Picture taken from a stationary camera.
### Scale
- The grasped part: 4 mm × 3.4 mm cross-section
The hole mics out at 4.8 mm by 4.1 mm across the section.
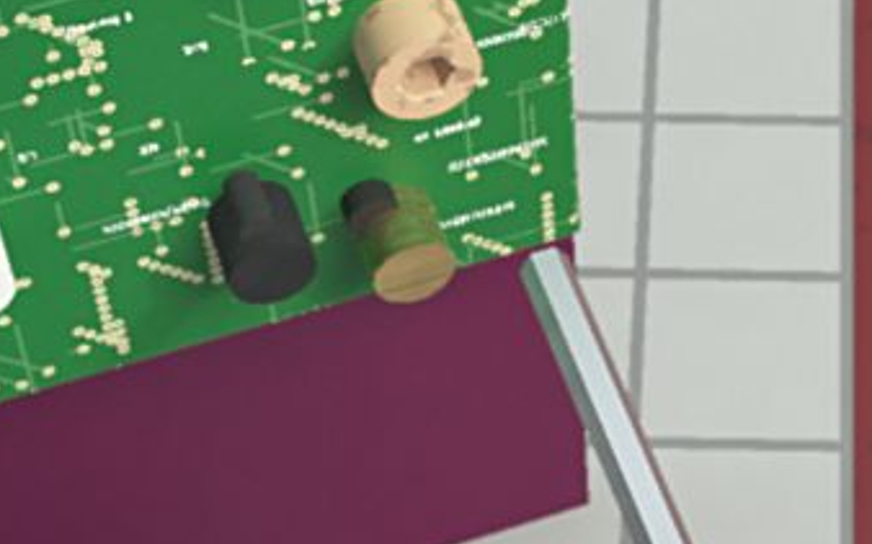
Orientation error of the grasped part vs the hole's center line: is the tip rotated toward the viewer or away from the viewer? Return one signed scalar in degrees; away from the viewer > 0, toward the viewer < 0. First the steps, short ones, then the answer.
Tip at (542, 261)
20 mm back along its center line: (630, 467)
If it were straight, that would be at (630, 461)
The difference has a component of 5.7 px away from the viewer
At about 7.38 px/mm, that's 5.7 / 7.38 = 0.8 mm
Its tail end leans asin(0.8 / 20) = 2° that way, so its tip points toward the viewer
=> -2

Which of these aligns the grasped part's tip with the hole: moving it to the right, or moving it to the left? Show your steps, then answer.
Tip at (542, 261), hole at (427, 78)
Gap along the axis ≈ 21.3 mm
Pushed straight in, it lands at (458, 68)
Its miss has a component of 32.8 px to the right
Scale that way ≈ 12.39 px/mm
Offset = 32.8 / 12.39 = 2.6 mm
=> Left
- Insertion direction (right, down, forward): [-0.36, -0.73, 0.59]
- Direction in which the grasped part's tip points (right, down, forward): [-0.36, -0.75, 0.56]
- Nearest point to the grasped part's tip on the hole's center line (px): (510, 272)
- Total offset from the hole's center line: 2.7 mm
